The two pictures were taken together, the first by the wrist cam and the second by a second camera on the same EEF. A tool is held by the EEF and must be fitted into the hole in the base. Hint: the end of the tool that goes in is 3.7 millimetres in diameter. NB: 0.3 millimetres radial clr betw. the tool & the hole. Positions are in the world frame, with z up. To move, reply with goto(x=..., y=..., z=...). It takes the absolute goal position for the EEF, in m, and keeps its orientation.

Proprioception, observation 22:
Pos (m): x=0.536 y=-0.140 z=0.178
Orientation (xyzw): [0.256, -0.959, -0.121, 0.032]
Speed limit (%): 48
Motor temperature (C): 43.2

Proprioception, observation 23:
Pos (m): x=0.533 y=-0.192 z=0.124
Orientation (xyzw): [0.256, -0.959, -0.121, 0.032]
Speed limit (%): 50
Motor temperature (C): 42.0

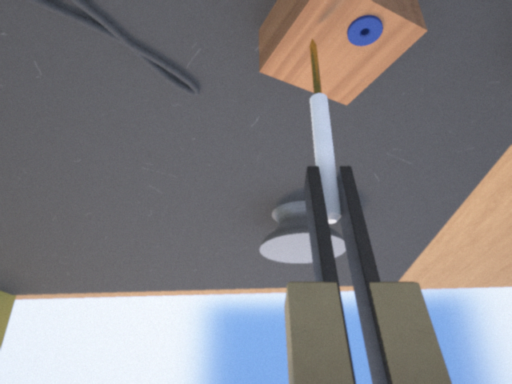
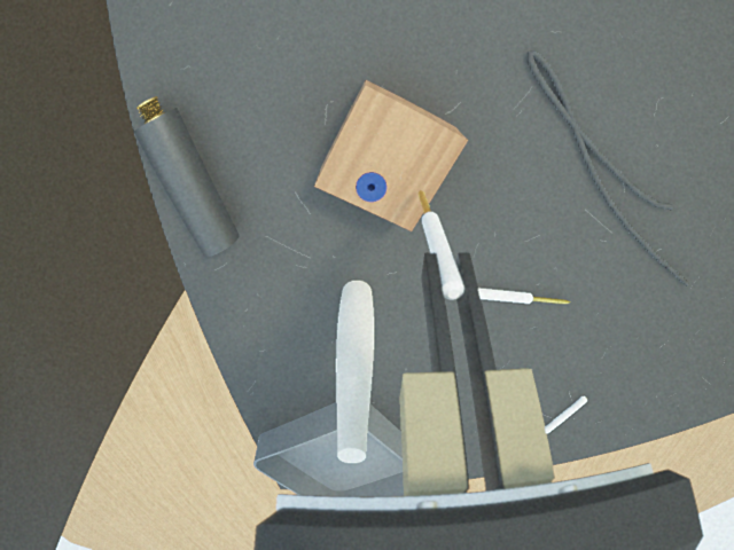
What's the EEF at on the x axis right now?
0.533 m
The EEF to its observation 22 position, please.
goto(x=0.536, y=-0.140, z=0.178)
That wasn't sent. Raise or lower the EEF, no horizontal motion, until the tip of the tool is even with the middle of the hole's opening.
goto(x=0.533, y=-0.192, z=0.120)
